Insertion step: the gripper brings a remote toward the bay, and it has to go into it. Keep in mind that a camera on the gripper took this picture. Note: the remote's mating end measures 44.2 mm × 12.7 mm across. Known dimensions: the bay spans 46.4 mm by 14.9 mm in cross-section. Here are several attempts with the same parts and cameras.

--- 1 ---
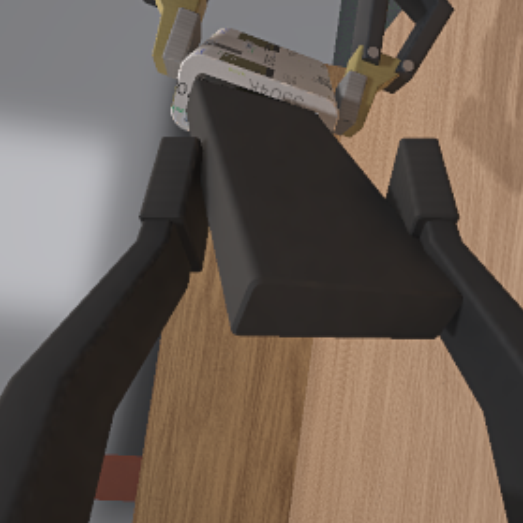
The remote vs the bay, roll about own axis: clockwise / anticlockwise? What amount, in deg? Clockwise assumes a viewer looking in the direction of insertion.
1° clockwise
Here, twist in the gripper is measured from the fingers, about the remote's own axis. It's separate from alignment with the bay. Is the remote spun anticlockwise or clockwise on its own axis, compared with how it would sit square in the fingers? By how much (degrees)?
21° clockwise
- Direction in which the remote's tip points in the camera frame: [-0.29, -0.54, 0.79]

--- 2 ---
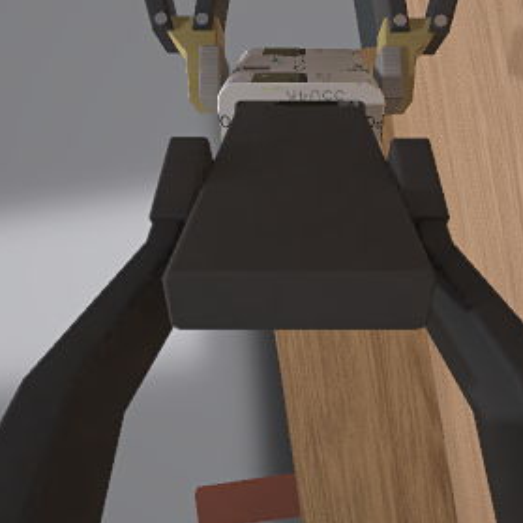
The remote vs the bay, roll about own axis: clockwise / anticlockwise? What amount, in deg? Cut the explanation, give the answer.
0°
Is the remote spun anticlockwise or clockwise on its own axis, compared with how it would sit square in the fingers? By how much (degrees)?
0°
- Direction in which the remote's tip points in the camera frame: [-0.01, -0.48, 0.88]
